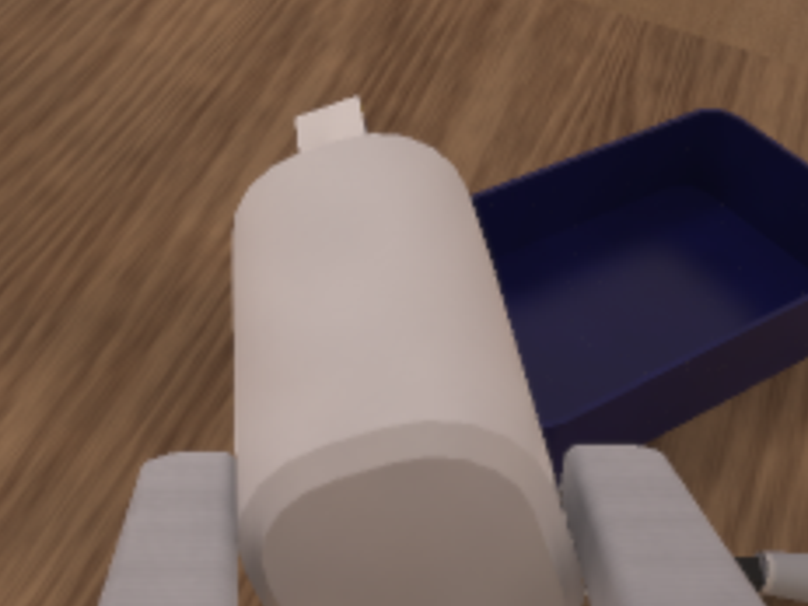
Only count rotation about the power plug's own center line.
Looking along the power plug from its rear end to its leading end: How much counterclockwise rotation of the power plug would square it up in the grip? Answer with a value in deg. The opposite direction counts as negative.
-20
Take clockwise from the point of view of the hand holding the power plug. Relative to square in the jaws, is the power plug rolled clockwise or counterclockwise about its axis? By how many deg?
20° counterclockwise
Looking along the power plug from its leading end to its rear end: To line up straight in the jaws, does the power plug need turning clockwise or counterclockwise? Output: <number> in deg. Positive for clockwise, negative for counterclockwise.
-20
